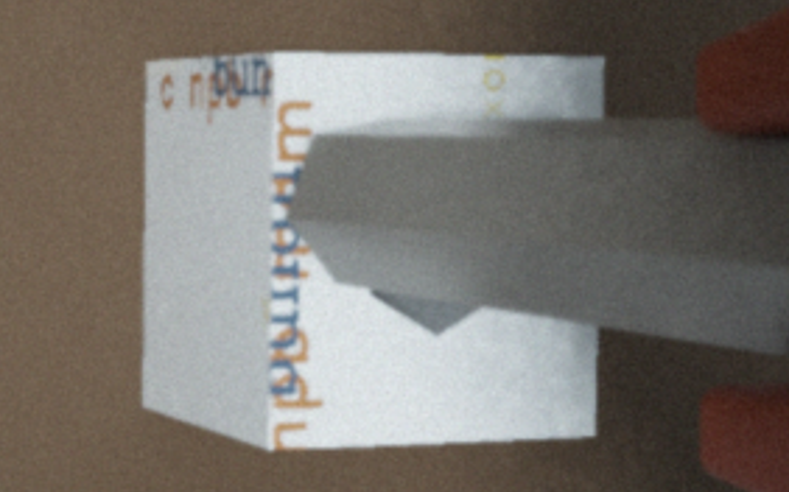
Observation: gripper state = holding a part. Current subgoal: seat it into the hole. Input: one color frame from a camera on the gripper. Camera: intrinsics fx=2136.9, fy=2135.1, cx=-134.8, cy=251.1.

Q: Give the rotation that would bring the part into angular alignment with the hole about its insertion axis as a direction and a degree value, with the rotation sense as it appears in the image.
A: anticlockwise 19.6 deg
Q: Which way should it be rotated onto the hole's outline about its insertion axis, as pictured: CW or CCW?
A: CCW
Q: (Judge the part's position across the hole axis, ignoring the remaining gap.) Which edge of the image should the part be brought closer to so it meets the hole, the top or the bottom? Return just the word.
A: bottom
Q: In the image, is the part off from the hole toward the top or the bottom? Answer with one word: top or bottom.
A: top
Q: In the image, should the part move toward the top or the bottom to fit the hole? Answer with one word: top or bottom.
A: bottom
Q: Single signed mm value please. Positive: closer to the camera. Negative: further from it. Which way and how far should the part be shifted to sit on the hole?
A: -5.7
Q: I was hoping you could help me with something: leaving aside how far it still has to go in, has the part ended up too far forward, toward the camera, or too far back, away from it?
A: forward
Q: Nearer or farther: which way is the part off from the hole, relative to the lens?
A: Nearer
